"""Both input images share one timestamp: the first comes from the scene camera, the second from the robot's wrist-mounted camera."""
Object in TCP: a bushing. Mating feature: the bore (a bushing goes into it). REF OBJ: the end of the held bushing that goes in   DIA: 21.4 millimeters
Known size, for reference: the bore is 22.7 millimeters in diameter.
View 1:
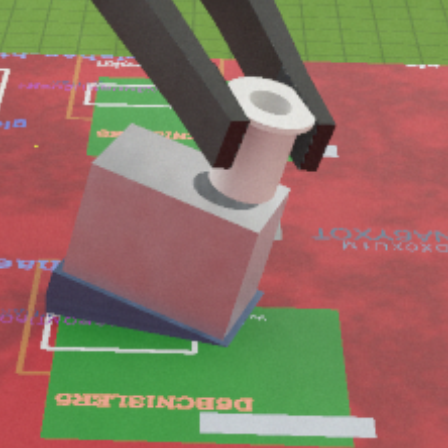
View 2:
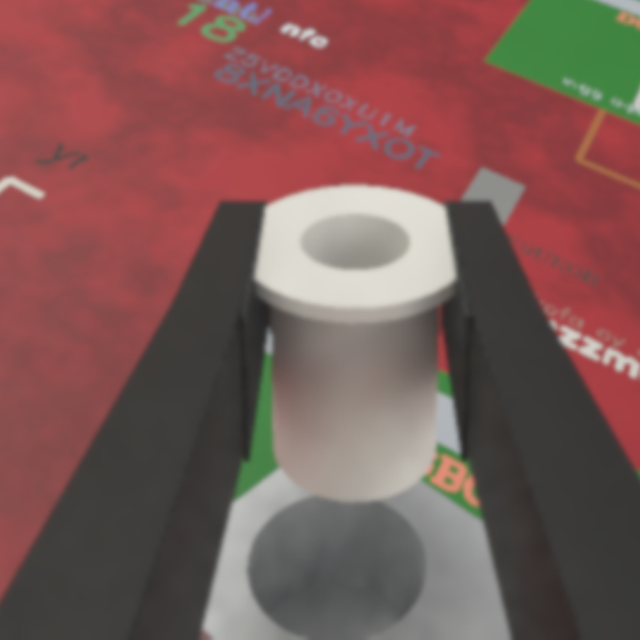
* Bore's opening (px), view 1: (226, 190)
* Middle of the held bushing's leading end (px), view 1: (242, 183)
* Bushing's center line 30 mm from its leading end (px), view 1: (270, 102)
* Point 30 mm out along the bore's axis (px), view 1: (252, 109)
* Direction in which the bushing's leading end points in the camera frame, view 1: [-0.27, 0.83, 0.49]
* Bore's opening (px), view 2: (336, 562)
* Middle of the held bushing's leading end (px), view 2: (354, 441)
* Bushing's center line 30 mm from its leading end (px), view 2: (355, 240)
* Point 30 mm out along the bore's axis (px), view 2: (335, 366)
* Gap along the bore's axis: 9.3 mm
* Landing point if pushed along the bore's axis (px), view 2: (354, 496)
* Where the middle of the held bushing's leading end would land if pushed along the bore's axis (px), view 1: (233, 208)

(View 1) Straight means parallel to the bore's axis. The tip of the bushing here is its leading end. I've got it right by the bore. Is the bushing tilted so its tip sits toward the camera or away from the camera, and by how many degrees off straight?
Tip away from the camera, 2°

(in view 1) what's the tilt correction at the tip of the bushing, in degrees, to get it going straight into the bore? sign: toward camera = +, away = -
+2°

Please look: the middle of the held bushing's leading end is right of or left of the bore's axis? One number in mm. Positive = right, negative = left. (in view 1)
3.9

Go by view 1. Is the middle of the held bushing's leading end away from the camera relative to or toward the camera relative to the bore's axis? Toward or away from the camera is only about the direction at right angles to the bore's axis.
Toward

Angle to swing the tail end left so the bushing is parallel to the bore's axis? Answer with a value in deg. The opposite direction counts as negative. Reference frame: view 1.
1

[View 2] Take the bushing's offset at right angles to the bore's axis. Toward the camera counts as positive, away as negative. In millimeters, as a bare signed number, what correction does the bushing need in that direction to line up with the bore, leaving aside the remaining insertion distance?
10.6
